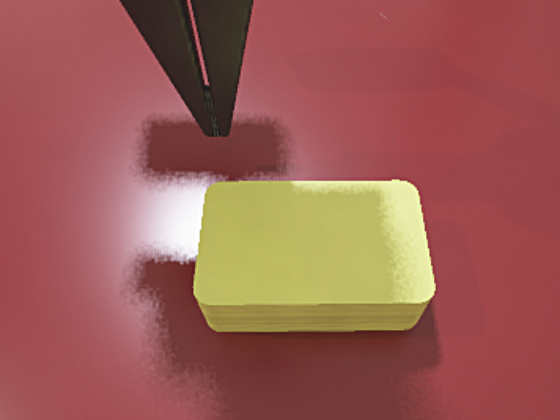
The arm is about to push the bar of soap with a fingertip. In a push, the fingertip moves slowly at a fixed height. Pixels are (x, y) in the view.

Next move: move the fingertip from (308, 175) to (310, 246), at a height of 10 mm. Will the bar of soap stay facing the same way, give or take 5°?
Yes
